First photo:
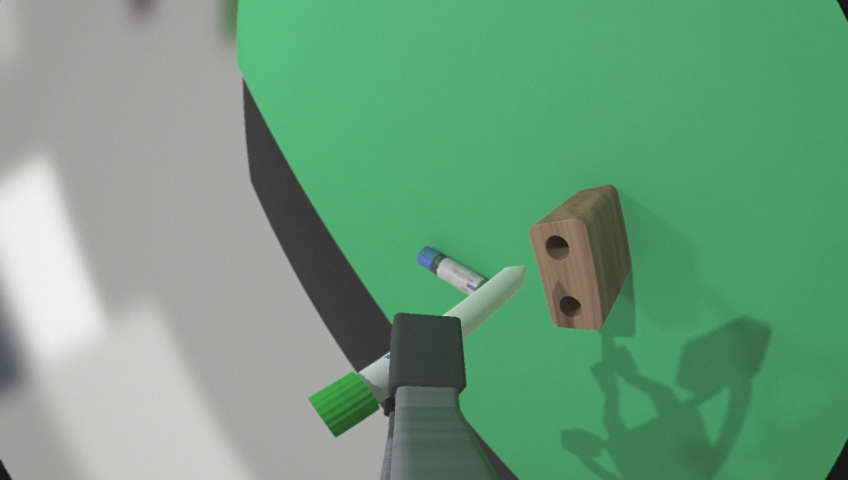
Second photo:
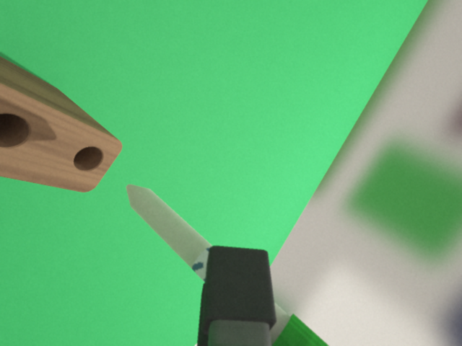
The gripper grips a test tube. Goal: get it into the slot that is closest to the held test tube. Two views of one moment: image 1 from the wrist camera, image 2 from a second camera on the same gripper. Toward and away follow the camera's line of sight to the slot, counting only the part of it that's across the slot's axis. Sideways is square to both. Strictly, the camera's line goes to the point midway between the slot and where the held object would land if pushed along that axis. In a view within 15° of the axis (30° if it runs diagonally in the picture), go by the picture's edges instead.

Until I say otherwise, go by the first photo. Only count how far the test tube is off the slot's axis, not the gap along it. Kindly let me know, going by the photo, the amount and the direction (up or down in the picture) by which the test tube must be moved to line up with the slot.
Down, 3.1 mm
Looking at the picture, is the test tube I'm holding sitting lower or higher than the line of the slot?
higher
